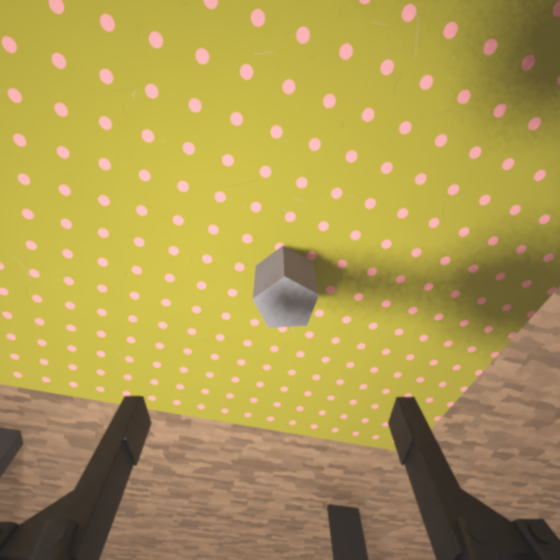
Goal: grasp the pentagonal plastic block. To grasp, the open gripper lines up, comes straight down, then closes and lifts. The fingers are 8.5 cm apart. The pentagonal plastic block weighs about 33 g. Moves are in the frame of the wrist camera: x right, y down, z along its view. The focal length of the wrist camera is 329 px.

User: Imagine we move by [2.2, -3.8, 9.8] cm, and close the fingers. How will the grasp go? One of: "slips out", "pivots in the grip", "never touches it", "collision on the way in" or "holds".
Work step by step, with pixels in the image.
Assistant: Open fingertips: [243, 289] and [374, 291]
Their height above the table: 1.6 cm
Way in: clear.
The fingers overlap it by 2.2 cm from their tips.
Width at the pads: 3.5 cm
Once gripped, the pads press on it about 20° from head-on.
Weight: about 33 g
Center of mass: [285, 287], 0.4 cm horizontally from the middle of where it's gripped
The pads can hold that.
Answer: holds

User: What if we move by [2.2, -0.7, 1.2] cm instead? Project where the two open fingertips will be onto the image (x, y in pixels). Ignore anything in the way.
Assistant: [217, 379] and [437, 380]

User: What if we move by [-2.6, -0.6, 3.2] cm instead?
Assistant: [118, 369] and [309, 369]
